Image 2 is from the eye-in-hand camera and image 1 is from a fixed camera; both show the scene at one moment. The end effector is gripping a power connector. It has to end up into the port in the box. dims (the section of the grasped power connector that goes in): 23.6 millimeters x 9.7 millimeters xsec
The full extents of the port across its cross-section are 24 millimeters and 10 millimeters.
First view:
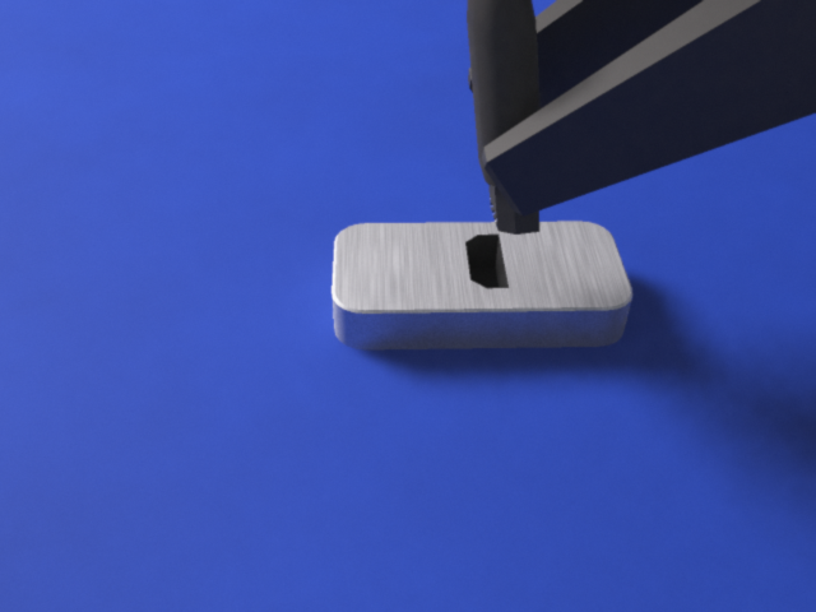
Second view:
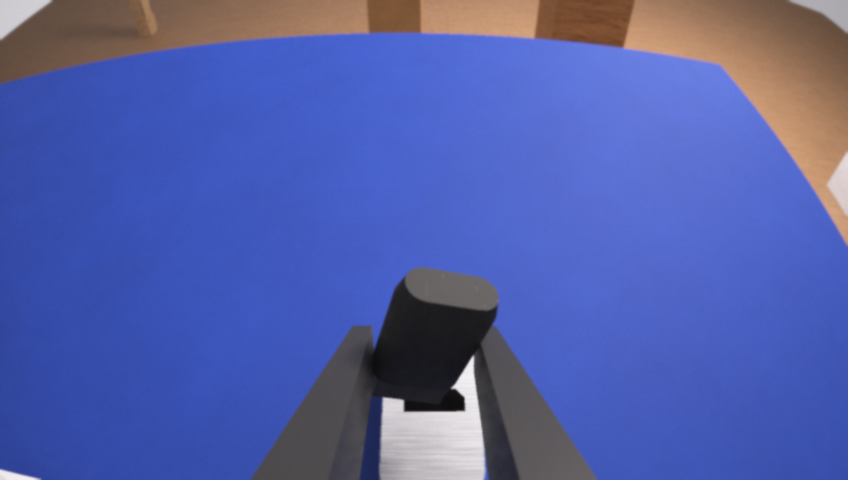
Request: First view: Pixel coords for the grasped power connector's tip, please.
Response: [513, 217]
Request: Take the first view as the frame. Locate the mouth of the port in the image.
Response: [485, 260]
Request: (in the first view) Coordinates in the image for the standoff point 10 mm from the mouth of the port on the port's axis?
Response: [488, 231]
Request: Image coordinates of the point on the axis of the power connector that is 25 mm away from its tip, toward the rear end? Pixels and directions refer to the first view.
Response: [506, 118]
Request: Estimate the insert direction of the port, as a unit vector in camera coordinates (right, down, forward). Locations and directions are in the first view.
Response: [-0.01, 0.75, 0.66]
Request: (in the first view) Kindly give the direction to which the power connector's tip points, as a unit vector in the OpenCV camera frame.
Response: [0.12, 0.89, 0.44]
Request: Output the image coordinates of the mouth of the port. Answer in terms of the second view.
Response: [434, 400]
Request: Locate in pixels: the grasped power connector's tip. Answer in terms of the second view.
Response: [405, 388]
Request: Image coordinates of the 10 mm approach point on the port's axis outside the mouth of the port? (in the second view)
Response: [434, 390]
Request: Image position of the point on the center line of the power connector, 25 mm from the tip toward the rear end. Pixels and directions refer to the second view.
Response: [424, 349]
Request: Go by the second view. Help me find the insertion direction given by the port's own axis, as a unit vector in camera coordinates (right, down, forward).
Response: [0.00, 0.66, 0.75]
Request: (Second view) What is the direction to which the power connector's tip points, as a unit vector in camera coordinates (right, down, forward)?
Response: [-0.26, 0.72, 0.64]
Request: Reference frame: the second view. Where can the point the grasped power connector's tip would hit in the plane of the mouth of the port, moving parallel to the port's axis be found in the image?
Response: [407, 410]
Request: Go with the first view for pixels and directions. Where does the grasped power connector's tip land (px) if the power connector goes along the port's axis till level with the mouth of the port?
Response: [505, 284]
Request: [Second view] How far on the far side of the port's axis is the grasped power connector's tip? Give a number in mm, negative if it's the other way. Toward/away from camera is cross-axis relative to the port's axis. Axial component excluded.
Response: -4
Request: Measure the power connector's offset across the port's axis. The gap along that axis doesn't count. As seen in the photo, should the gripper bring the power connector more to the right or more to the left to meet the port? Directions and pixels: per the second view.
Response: It should bring it more to the right.
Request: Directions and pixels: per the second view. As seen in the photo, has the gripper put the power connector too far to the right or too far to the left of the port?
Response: It has put it too far to the left.
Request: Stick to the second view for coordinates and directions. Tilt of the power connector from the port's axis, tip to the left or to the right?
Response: Left
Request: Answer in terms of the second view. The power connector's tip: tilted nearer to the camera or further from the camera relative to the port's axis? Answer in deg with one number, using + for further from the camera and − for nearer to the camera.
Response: -7
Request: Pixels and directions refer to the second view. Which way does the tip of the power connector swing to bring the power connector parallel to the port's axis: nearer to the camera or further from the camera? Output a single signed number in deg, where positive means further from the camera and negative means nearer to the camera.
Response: +7
